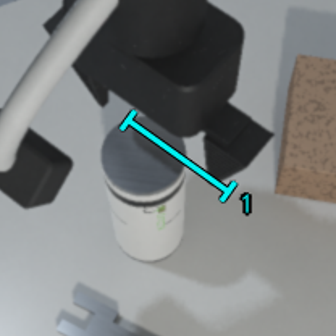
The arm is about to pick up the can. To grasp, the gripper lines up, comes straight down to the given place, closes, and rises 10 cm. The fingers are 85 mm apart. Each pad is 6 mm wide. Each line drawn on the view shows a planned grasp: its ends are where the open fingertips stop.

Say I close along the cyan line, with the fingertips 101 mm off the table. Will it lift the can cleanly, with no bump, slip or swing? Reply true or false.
false
